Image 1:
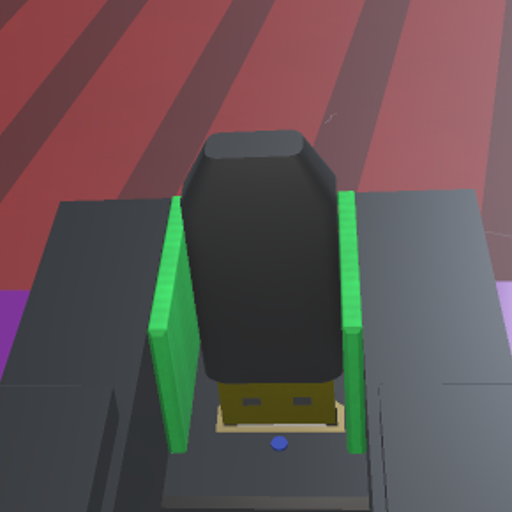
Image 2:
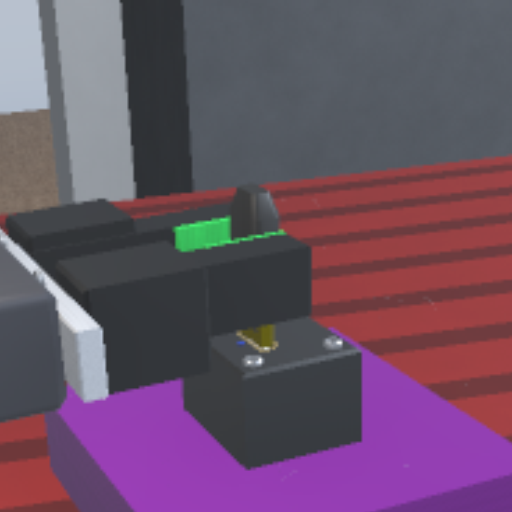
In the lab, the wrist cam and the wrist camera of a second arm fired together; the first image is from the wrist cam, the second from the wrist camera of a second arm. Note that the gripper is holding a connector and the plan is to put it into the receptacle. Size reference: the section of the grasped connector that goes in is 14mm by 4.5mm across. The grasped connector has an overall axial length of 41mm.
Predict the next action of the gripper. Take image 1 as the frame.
It's lined up and straight, so slide it straight in.
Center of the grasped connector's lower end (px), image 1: [279, 411]
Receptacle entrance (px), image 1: [280, 412]
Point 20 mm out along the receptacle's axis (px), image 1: [269, 292]
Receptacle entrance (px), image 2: [258, 340]
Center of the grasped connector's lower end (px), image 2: [258, 339]
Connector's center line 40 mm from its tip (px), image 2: [253, 191]
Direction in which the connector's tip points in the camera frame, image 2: [0.07, 0.89, 0.44]
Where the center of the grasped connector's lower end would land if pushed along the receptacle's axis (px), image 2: [258, 339]
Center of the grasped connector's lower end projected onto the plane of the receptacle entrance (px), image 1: [279, 412]
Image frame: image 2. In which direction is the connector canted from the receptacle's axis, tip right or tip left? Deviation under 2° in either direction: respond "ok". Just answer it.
ok
